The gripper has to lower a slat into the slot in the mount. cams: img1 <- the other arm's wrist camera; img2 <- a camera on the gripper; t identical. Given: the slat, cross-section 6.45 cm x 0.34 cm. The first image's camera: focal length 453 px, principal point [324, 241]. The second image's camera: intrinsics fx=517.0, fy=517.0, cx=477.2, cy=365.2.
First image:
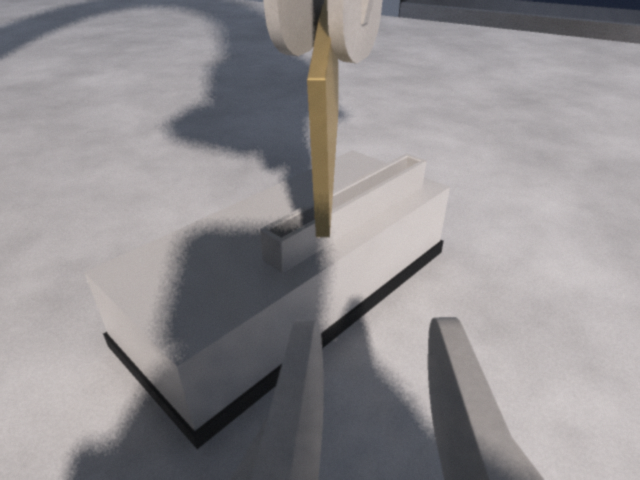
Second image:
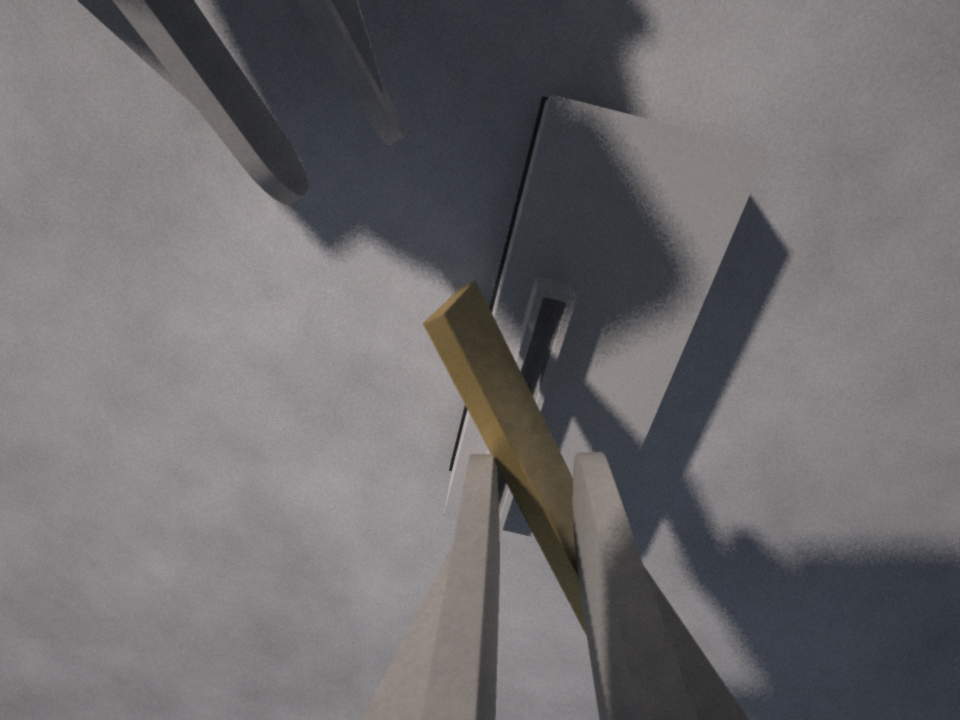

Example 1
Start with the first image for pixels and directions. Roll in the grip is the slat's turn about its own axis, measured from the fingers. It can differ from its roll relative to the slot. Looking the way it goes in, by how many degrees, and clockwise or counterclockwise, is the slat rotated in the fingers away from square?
It's rotated 24° counterclockwise away from square.

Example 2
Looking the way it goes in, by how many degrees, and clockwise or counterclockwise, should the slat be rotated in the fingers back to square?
It should be rotated 24° clockwise back to square.

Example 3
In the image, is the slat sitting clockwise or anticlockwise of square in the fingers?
anticlockwise

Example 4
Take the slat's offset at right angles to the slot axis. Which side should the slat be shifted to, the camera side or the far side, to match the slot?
The far side, 6.9 mm.

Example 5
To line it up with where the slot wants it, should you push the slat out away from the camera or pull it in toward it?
Push out

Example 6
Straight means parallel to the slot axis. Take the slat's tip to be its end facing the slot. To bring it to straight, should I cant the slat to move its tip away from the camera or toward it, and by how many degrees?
Tip toward the camera, 8°

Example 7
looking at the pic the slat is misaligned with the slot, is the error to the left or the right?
to the left

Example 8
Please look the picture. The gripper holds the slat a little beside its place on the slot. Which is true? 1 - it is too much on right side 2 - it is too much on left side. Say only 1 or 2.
2

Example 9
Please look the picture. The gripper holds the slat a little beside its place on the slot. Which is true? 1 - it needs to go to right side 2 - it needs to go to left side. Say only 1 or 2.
1

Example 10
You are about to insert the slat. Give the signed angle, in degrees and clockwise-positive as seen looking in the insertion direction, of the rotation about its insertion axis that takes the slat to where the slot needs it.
+40°

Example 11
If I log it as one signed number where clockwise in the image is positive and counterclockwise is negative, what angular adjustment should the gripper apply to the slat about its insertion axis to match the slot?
40°

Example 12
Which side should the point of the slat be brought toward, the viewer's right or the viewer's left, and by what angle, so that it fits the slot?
The viewer's left, 2°

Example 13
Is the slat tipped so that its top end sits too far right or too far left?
left

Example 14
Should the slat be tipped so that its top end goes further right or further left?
right
